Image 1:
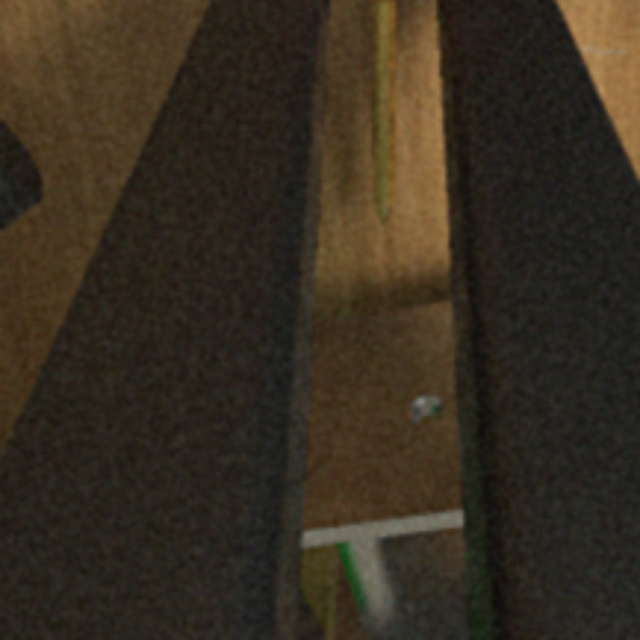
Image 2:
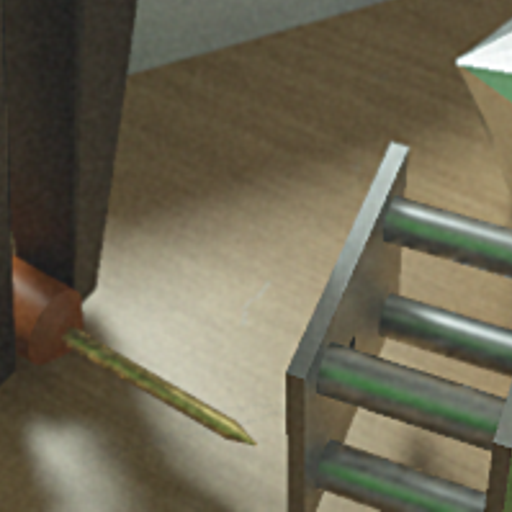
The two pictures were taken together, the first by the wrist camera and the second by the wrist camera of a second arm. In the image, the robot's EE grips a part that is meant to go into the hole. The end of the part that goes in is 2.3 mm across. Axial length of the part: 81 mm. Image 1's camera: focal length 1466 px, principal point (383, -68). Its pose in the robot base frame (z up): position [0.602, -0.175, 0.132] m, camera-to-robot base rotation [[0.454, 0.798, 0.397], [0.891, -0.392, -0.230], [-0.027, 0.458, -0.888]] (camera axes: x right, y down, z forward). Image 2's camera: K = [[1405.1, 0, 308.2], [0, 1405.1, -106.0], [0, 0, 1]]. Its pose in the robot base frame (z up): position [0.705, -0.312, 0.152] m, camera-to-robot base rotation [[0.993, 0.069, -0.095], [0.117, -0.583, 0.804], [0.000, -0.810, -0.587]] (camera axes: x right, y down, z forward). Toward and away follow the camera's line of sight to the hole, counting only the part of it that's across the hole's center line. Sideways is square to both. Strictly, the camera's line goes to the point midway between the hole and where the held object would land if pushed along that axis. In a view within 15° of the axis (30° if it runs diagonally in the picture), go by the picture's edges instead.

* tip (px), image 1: (383, 226)
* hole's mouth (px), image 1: (426, 409)
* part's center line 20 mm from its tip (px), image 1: (383, 60)
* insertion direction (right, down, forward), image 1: [0.22, 0.87, 0.44]
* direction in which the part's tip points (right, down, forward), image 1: [0.00, 0.91, 0.42]
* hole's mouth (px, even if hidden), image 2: (334, 342)
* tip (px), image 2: (256, 444)
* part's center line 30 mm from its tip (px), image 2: (56, 328)
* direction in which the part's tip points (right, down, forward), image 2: [0.83, 0.29, -0.47]
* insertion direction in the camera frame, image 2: [0.93, 0.21, -0.29]
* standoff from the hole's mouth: 8.0 mm
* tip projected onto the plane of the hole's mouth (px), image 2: (323, 468)
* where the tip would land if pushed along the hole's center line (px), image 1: (399, 284)
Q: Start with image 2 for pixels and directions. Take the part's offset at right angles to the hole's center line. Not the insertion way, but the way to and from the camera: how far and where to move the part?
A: 14.1 mm closer to the camera
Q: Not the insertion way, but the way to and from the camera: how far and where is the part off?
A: 14.1 mm too far from the camera
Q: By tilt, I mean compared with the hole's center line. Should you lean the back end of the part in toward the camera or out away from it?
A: toward
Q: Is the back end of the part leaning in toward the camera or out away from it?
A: away
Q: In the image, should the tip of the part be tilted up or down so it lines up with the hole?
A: up
